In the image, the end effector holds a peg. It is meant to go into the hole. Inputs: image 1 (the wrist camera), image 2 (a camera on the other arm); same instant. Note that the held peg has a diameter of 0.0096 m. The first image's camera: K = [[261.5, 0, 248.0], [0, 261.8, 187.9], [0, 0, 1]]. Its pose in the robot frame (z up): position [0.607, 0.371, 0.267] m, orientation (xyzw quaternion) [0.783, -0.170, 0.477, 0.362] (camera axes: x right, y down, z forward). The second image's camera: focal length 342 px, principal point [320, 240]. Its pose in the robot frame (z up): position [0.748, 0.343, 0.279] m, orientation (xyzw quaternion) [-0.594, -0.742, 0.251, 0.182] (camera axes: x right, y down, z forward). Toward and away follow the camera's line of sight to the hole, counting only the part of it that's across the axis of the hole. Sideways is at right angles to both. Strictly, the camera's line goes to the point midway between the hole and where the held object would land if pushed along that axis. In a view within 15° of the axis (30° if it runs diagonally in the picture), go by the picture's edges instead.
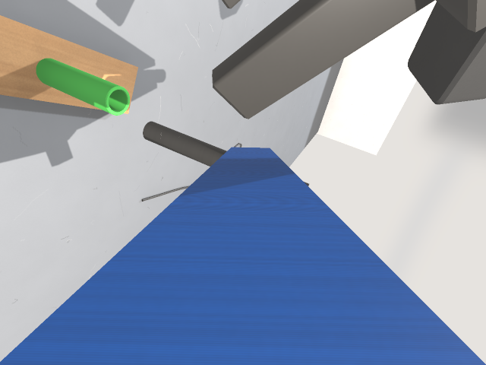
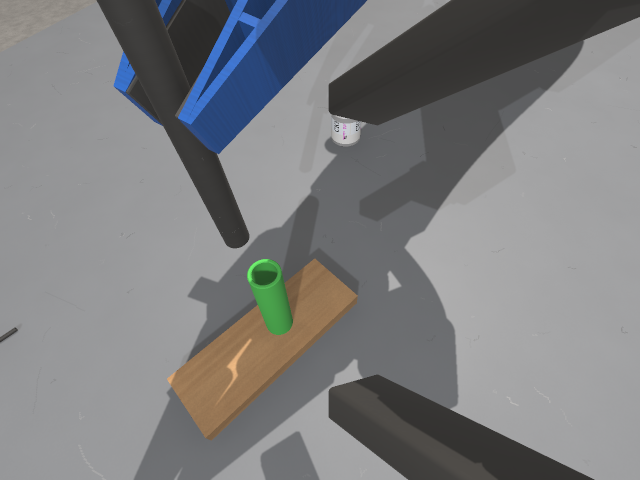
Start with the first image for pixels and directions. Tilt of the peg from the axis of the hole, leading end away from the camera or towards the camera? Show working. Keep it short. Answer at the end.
If it were straight, the peg would be seen about 50° from end-on
It's seen about 53° from end-on
Its tail end leans 53 - 50 = 3° away from the camera, so its leading end points towards the camera
Final answer: towards

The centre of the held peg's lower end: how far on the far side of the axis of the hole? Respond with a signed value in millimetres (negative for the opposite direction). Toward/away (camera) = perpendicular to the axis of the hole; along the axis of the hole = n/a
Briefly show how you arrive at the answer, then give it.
The first image: leading end at [149, 130], hole at [118, 101]
The second image: leading end at [236, 237], hole at [264, 273]
Let g be the gap along the axis, d the offset away from the first image's camera, and s the offset downward in the first image
s ≈ 7.2 mm
In the first image it looks 16.7 mm out along the axis: 0.68 g + 0.73 d - 0.03 s = 16.7
In the second image it looks -5.7 mm across the axis (right is positive): -0.98 d - 0.2 s = -5.7
Solving: g = 20.2 mm, d = 4.3 mm
Final answer: 4.3

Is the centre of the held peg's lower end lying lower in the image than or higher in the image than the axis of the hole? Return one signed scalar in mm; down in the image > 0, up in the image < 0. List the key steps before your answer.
Leading end at [149, 130], hole at [118, 101]
Gap along the axis ≈ 20.1 mm
Pushed straight in, it lands at [120, 117]
Its miss has a component of 14.2 px down in the image
Scale that way ≈ 1.98 px/mm
Offset = 14.2 / 1.98 = 7.2 mm
Final answer: 7.2
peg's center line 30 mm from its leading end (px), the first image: [201, 151]
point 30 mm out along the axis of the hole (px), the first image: [165, 121]
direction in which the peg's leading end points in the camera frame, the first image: [-0.89, -0.38, 0.24]
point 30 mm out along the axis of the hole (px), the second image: [250, 229]
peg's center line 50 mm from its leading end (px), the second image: [186, 129]
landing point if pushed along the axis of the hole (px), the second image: [247, 265]

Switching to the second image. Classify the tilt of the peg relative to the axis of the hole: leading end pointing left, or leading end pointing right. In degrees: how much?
right, 2°
